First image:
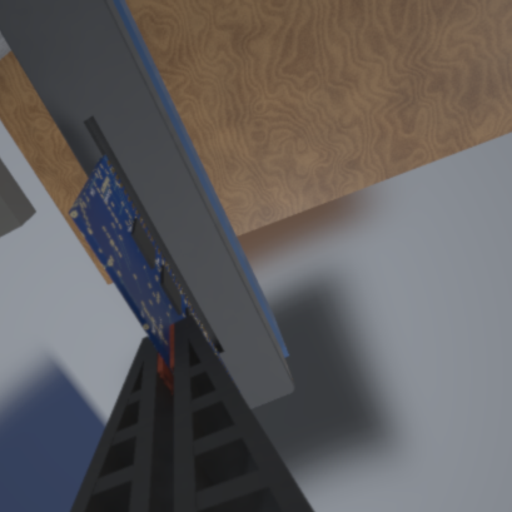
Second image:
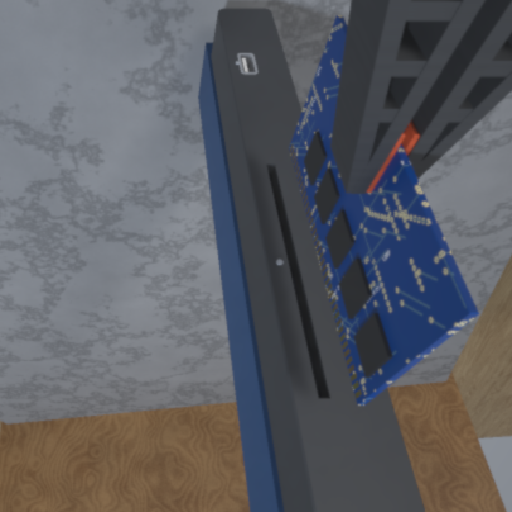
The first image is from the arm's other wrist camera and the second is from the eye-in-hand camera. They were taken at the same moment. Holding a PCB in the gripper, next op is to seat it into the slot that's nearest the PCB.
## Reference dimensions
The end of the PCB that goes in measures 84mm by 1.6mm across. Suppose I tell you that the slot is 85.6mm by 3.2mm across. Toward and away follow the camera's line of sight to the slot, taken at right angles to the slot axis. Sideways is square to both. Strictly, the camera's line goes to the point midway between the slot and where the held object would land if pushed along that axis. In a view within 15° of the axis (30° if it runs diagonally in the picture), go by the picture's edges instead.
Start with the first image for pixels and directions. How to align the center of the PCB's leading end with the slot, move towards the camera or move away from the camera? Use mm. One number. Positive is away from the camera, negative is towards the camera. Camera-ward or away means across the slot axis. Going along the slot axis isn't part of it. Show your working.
The first image: leading end at (179, 290), slot at (163, 251)
The second image: leading end at (319, 254), slot at (293, 262)
Let g be the gap along the axis, d the offset away from the first image's camera, and s the offset to the right in the first image
s ≈ 5.0 mm
In the first image it looks 11.0 mm out along the axis: 0.34 g + 0.94 d - 0.04 s = 11.0
In the second image it looks 5.3 mm out along the axis: 0.59 g - 0.81 d + 0.06 s = 5.3
Solving: g = 16.6 mm, d = 5.9 mm
Answer: -5.9

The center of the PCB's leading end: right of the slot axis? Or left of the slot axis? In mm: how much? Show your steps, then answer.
Leading end at (179, 290), slot at (163, 251)
Gap along the axis ≈ 16.6 mm
Pushed straight in, it lands at (178, 268)
Its miss has a component of 15.6 px right
Scale that way ≈ 3.15 px/mm
Offset = 15.6 / 3.15 = 5.0 mm
Answer: 5.0 mm right

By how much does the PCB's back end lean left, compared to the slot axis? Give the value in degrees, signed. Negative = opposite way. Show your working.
Leading end at (179, 290)
10 mm back along its center line: (180, 305)
If it were straight, that would be at (180, 305)
The difference has a component of 0.0 px right
At about 3.62 px/mm, that's 0.0 / 3.62 = 0.0 mm
Its back end leans asin(0.0 / 10) = 0° that way
Answer: 0

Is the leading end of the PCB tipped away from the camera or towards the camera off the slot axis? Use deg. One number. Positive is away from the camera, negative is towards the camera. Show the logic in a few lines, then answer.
If it were straight, the PCB would be seen about 25° from end-on
It's seen about 25° from end-on
Its back end leans 25 - 25 = 0°
Answer: 0
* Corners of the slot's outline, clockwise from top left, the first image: (84, 123), (93, 117), (224, 350), (215, 354)
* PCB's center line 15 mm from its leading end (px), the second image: (337, 223)
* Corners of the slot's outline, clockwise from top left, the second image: (266, 164), (275, 164), (330, 396), (318, 396)
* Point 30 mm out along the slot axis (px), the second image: (322, 204)
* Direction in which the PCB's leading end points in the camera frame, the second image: [0.00, 0.60, 0.80]
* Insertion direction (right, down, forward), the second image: [0.00, 0.60, 0.80]
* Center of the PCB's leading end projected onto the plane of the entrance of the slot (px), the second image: (303, 283)
